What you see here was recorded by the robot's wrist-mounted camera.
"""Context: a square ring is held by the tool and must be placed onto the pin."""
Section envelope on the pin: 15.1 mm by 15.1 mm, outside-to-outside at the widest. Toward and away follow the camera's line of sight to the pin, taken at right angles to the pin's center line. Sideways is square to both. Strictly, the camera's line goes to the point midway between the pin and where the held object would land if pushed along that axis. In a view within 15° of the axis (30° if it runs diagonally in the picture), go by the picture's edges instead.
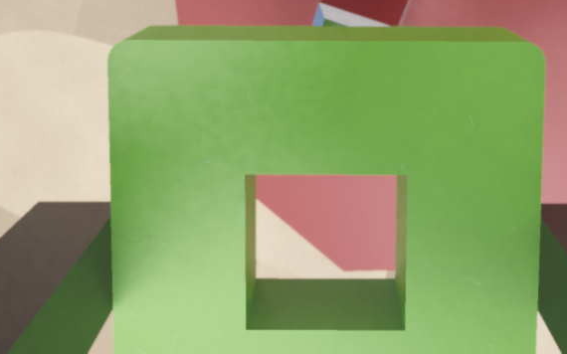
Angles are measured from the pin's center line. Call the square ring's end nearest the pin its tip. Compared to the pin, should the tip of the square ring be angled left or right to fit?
Right.

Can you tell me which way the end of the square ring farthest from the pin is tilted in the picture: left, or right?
Right

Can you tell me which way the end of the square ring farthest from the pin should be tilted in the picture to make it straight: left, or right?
Left

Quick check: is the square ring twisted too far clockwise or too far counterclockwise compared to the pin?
counterclockwise

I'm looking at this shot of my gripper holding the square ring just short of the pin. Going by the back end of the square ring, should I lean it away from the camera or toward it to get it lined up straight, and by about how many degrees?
Away from the camera, 9°

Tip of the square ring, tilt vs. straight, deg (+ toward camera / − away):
-9°

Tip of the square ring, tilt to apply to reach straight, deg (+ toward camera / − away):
9°

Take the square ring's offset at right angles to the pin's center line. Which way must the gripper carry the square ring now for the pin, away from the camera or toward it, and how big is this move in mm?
Toward the camera, 9.0 mm.

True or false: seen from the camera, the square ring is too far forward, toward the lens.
False

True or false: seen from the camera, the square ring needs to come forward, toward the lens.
True

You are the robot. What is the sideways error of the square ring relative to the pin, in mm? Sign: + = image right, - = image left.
+8.1 mm

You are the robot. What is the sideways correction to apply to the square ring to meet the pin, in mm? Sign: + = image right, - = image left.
-8.1 mm

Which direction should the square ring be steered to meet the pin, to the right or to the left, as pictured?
It should be steered to the left.
